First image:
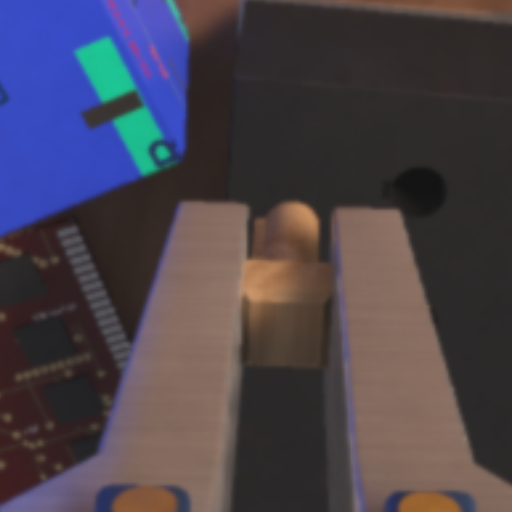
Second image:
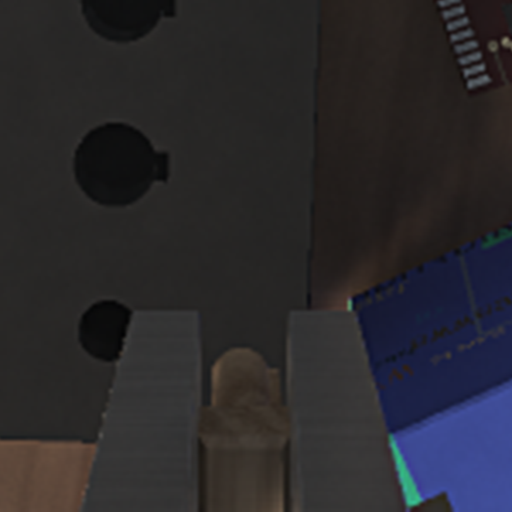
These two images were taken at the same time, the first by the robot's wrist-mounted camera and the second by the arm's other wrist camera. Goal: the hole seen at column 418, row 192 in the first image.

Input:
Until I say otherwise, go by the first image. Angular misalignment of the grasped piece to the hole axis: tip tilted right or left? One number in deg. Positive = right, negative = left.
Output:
1
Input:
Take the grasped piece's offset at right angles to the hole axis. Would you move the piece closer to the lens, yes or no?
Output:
No
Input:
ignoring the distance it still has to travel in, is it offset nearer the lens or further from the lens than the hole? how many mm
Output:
nearer the lens, 3.3 mm
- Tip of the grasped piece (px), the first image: [291, 226]
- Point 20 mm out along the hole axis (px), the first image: [432, 257]
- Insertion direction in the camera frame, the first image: [-0.05, -0.43, 0.90]
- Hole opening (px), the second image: [107, 330]
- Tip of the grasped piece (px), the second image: [240, 376]
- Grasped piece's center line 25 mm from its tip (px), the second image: [244, 478]
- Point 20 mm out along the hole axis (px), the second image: [92, 397]
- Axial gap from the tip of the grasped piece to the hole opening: 13.3 mm
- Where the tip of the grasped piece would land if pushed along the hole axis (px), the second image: [240, 333]
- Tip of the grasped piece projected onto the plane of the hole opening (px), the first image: [292, 185]
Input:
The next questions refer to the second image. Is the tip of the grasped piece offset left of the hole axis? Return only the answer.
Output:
No
